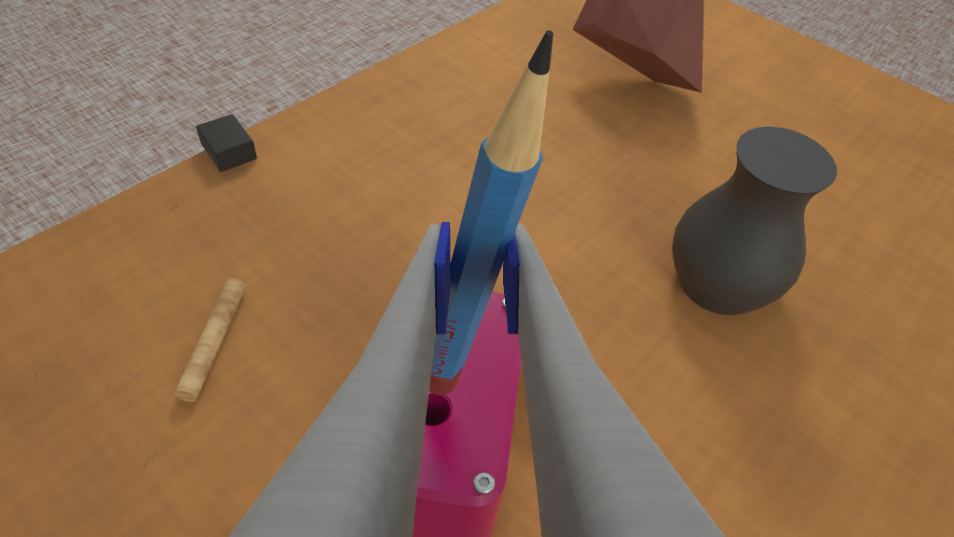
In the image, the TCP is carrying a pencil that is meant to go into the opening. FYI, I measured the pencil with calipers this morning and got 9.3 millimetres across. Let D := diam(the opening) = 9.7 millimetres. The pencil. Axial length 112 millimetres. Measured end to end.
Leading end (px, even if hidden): (439, 379)
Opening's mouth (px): (432, 408)
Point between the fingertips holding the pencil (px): (476, 252)
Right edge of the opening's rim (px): (450, 408)
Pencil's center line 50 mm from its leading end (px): (469, 284)
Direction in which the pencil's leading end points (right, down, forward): [-0.16, 0.50, 0.85]
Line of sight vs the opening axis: 29°
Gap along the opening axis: 13.5 mm
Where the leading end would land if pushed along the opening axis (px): (438, 405)
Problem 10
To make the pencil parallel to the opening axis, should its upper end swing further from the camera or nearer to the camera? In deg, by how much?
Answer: Further, 9°
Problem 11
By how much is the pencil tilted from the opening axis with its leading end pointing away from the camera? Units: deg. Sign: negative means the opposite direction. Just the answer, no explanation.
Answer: 9
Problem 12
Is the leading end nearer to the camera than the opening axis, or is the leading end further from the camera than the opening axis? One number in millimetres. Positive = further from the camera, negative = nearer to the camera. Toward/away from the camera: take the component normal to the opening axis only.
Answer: 1.0
